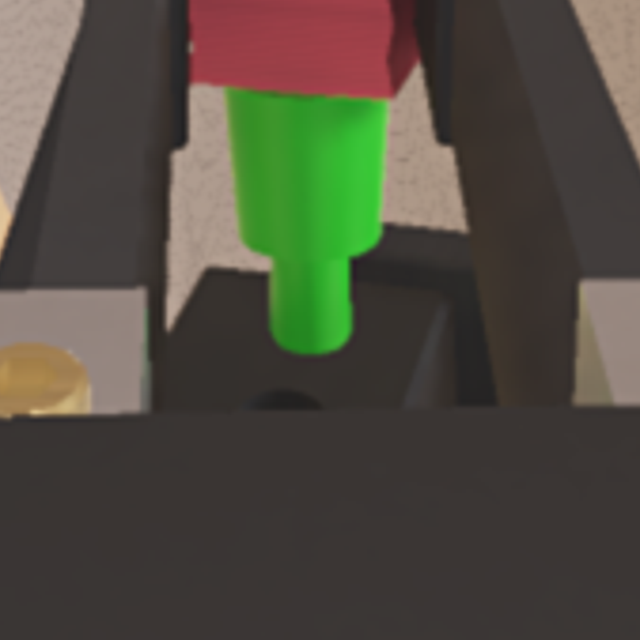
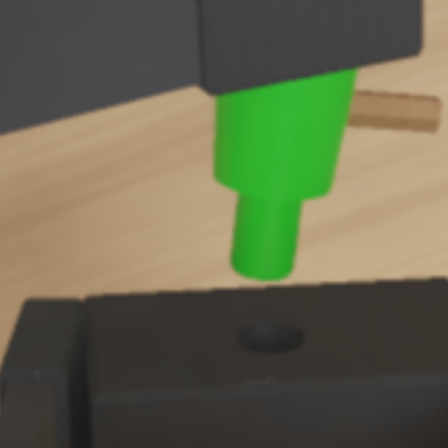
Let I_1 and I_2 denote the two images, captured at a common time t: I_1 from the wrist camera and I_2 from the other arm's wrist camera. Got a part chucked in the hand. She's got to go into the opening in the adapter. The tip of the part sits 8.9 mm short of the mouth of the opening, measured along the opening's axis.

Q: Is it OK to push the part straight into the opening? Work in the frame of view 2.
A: No. Tilt the part's tail end 6° left, pivoting on its tip. Move the part 0.9 mm right and 3.5 mm farther from the camera. Then slide it straight in.
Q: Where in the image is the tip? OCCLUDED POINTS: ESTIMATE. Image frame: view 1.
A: [310, 337]
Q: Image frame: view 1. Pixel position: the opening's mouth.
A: [280, 415]
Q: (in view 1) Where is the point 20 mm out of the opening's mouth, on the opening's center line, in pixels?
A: [270, 204]
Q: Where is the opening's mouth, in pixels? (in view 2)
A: [269, 337]
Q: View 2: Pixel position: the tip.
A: [261, 270]
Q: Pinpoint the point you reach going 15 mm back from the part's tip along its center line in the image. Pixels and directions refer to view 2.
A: [280, 121]
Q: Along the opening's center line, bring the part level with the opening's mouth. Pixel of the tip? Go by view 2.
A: [260, 353]
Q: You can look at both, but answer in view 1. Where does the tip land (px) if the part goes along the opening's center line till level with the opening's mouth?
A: [314, 430]
